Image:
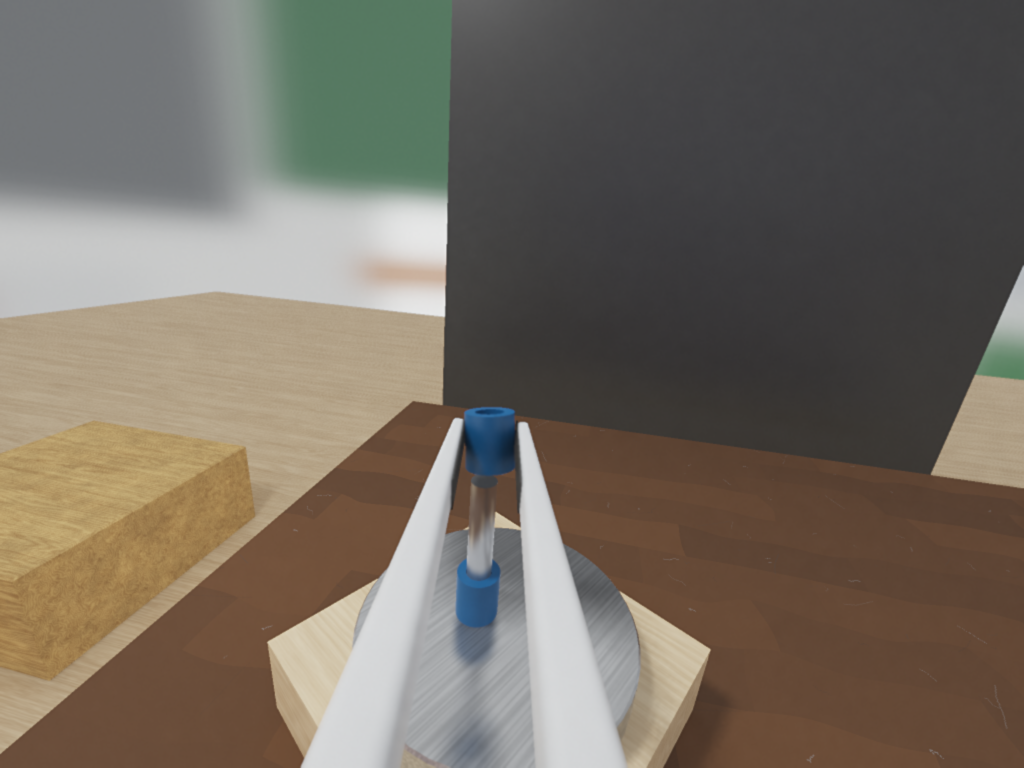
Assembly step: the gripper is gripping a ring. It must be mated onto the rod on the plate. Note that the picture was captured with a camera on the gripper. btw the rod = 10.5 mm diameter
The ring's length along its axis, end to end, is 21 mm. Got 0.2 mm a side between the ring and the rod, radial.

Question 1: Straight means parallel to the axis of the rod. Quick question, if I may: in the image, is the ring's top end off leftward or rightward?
It is off 4.3° leftward.
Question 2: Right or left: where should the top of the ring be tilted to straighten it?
right
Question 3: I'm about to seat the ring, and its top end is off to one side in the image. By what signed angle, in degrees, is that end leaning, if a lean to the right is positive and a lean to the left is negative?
-4.3°
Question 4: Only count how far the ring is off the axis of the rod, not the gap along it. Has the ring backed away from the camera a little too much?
No
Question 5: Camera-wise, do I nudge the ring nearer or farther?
farther
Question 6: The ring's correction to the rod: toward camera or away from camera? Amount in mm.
Away from camera, 4.4 mm.
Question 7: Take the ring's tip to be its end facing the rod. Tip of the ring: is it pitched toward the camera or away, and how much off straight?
Toward, 11.6°
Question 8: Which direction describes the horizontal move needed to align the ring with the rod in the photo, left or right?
Left
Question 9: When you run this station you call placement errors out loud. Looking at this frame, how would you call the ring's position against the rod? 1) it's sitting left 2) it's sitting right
2
